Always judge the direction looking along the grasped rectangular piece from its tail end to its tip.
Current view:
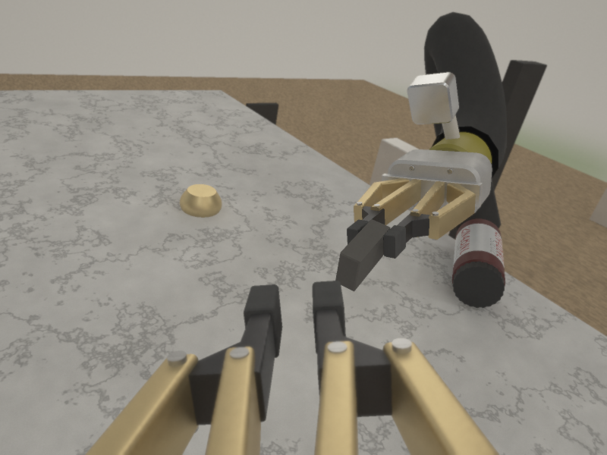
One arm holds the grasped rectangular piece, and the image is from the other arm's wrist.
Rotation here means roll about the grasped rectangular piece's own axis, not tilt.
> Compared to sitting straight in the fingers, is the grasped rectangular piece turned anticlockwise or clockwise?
anticlockwise
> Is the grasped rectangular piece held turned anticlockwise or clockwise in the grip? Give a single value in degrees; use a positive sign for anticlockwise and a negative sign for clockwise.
16.3
